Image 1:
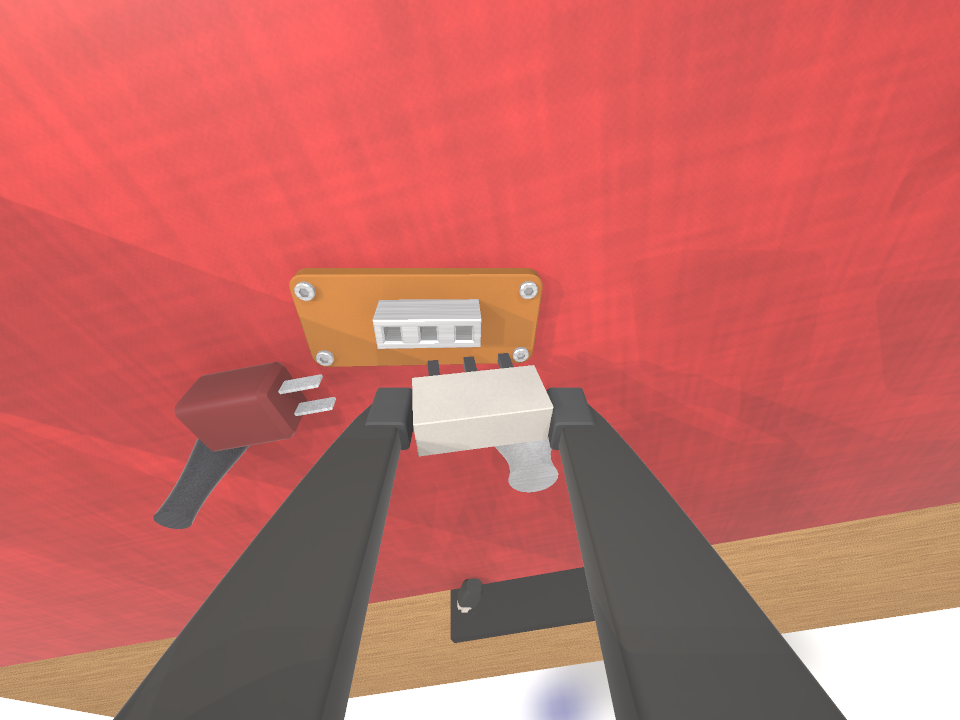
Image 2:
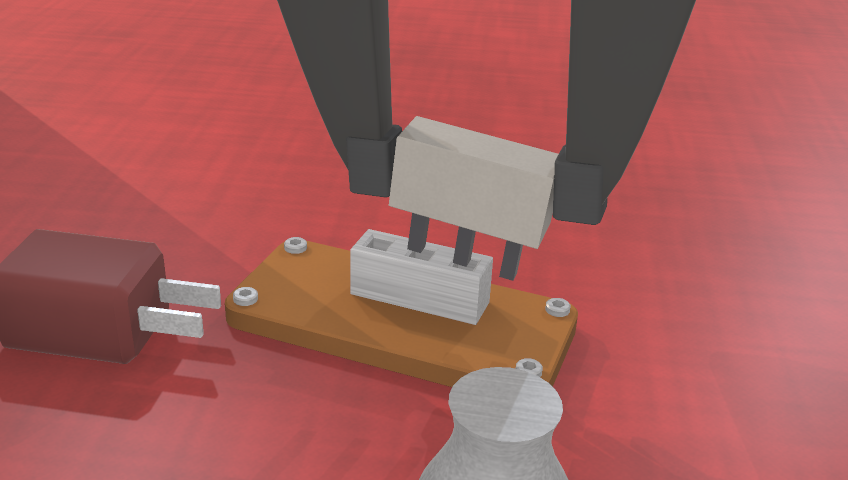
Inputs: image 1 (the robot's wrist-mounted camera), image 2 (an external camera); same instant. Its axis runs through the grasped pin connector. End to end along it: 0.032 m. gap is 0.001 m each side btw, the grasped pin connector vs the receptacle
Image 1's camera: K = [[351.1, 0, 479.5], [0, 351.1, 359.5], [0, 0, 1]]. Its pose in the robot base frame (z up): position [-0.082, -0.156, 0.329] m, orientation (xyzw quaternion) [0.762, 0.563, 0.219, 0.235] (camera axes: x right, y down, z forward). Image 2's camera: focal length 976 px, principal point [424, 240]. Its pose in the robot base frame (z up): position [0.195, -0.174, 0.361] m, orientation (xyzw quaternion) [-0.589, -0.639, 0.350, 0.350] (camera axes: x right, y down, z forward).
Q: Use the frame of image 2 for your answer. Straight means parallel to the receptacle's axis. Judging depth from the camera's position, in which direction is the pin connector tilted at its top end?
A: Toward the camera's position

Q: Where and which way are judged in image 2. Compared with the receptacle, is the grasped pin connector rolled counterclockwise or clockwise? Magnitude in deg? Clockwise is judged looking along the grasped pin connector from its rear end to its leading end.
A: Counterclockwise, 2°

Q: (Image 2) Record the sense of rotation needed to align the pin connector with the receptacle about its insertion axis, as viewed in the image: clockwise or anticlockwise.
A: clockwise

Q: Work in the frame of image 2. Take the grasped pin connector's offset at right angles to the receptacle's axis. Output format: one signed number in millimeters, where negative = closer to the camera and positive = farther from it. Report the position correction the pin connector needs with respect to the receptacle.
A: 11.5

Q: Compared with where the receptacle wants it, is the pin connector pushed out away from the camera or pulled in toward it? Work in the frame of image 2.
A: Pulled in
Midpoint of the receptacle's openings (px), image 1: [428, 334]
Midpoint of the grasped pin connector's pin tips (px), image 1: [468, 360]
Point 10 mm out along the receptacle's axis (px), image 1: [427, 352]
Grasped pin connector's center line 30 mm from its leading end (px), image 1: [483, 426]
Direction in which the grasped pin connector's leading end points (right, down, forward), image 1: [-0.16, -0.60, 0.78]
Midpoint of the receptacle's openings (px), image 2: [421, 252]
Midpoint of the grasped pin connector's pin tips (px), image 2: [461, 261]
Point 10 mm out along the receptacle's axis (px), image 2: [423, 218]
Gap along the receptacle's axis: 4.9 mm
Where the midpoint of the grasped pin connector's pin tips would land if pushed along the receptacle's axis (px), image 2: [460, 278]
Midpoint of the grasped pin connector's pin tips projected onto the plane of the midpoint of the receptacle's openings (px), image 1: [467, 352]
